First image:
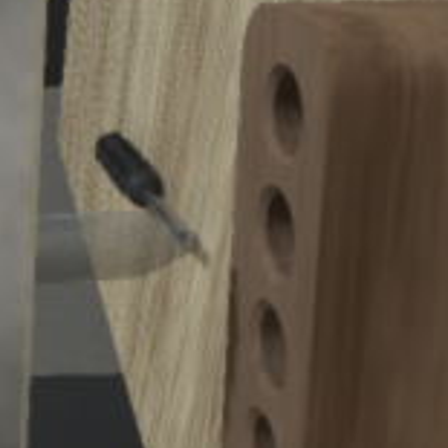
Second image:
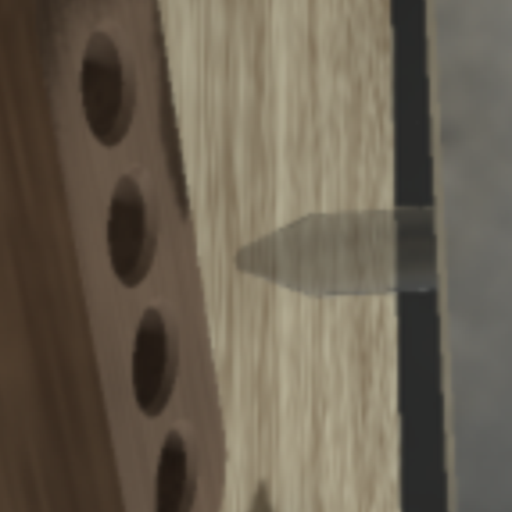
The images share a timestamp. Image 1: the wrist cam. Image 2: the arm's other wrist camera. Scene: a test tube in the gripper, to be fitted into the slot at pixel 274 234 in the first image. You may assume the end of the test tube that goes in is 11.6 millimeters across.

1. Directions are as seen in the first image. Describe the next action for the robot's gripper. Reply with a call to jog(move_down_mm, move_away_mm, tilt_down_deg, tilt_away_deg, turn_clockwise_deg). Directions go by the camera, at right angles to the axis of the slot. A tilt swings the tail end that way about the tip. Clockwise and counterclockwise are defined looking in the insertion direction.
jog(-0.8, -15.7, -2, -1, 0)

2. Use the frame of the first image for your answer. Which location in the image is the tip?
(197, 240)

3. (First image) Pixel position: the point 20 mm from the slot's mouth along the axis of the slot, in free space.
(146, 236)

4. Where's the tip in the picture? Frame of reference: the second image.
(238, 259)

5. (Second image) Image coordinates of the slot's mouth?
(157, 356)

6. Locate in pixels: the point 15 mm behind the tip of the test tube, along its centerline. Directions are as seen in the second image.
(345, 253)

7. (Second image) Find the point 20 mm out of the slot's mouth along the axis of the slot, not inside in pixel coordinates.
(309, 353)

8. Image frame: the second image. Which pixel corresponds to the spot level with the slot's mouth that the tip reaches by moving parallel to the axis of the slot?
(188, 260)

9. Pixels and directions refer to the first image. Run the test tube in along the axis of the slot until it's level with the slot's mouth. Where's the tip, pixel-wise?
(239, 239)
